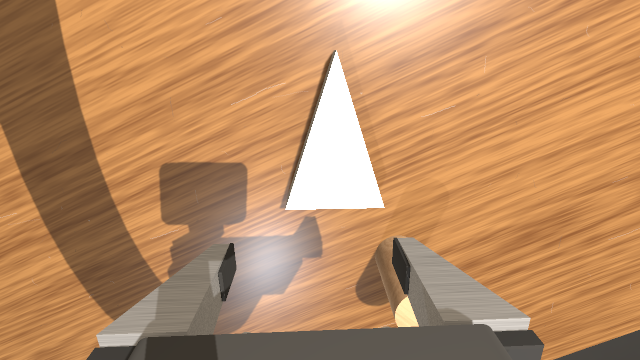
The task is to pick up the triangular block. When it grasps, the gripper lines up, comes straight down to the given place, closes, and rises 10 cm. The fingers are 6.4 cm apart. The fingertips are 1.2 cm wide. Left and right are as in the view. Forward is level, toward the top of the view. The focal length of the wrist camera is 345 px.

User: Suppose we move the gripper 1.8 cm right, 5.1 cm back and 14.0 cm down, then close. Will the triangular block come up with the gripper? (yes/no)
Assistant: no

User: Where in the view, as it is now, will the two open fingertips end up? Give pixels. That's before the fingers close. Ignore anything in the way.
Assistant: [294, 216] and [370, 214]

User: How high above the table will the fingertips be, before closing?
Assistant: 0.9 cm

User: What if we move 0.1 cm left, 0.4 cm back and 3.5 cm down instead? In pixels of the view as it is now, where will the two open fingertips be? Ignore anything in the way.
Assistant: [247, 224] and [373, 220]

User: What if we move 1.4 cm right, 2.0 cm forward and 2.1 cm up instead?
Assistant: [261, 237] and [452, 230]
